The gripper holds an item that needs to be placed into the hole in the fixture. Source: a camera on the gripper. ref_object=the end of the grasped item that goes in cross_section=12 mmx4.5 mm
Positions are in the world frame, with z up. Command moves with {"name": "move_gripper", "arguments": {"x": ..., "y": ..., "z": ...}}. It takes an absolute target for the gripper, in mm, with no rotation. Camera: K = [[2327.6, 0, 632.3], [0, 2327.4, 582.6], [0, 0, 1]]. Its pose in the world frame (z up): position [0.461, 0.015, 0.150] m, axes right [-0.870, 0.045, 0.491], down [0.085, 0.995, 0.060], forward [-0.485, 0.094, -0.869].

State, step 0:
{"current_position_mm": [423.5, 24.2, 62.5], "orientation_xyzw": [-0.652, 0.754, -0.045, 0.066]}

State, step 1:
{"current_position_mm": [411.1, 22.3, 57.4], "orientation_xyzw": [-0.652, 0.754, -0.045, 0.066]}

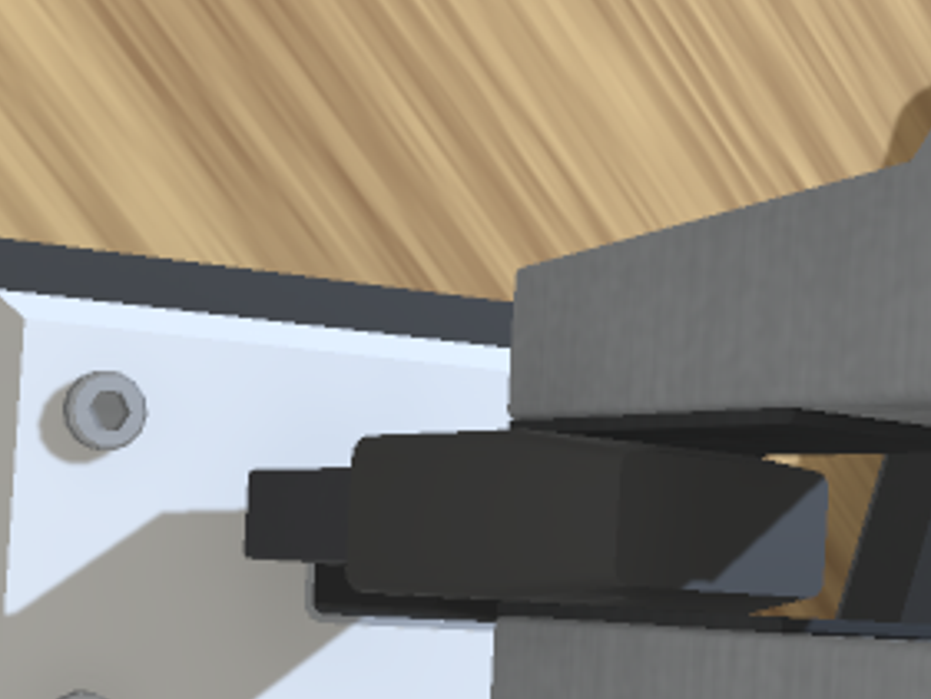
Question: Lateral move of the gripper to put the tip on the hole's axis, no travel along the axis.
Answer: {"name": "move_gripper", "arguments": {"x": 405.8, "y": 25.4, "z": 57.4}}
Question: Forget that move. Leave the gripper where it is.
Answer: {"name": "move_gripper", "arguments": {"x": 411.1, "y": 22.3, "z": 57.4}}
